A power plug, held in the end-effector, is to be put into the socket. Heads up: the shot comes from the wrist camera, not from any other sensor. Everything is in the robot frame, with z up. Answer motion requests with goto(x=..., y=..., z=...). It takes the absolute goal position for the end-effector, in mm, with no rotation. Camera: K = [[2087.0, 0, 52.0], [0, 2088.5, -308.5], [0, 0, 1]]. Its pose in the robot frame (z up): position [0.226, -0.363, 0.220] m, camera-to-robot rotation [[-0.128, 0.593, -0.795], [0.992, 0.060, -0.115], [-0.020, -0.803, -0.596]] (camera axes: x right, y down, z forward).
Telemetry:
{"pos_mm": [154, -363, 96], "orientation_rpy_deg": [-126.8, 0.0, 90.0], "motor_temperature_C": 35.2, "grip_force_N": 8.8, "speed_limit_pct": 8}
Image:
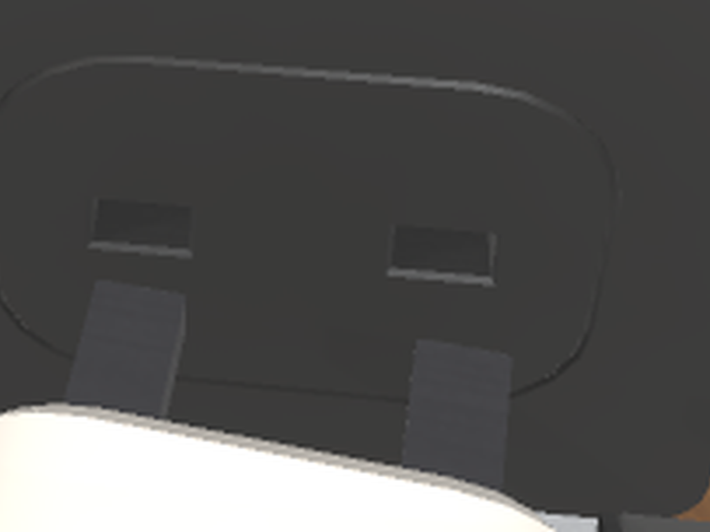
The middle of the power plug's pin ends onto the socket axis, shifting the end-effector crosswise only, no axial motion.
goto(x=154, y=-364, z=93)
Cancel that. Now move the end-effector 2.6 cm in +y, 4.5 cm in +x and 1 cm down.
goto(x=199, y=-337, z=86)
